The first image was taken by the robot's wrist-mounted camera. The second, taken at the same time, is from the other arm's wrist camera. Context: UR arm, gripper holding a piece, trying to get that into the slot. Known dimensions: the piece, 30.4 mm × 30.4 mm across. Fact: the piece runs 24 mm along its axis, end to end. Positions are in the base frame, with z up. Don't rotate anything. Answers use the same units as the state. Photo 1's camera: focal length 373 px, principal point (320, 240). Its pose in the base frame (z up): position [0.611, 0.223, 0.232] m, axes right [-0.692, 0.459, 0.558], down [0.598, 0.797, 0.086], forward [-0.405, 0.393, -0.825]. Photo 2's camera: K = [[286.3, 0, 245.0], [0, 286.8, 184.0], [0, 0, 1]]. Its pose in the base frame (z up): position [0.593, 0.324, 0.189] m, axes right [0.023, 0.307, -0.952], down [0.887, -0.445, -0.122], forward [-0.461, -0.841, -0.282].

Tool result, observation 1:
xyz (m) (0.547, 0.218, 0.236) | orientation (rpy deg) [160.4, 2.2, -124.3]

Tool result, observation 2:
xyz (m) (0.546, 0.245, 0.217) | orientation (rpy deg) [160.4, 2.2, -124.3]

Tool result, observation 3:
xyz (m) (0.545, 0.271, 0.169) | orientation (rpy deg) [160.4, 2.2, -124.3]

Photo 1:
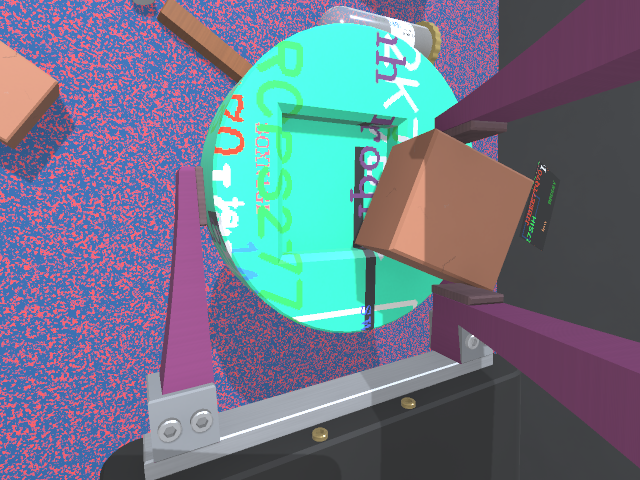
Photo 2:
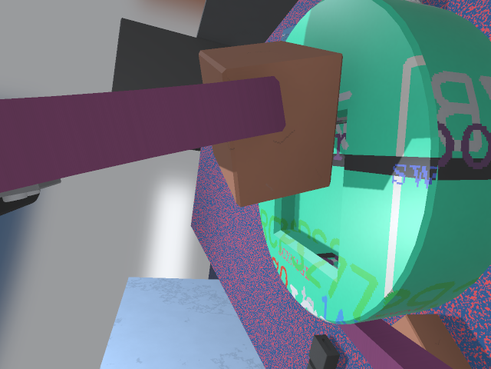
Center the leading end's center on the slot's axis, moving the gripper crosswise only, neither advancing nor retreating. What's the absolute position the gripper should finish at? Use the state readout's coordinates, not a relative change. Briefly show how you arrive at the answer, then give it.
Now at (0.545, 0.271, 0.169)
Move by (0.014, -0.019, -0.003)
x: 0.545 + 0.014 = 0.559
y: 0.271 - 0.019 = 0.252
z: 0.169 - 0.003 = 0.166
Final answer: (0.559, 0.252, 0.166)
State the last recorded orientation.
[160.4, 2.2, -124.3]
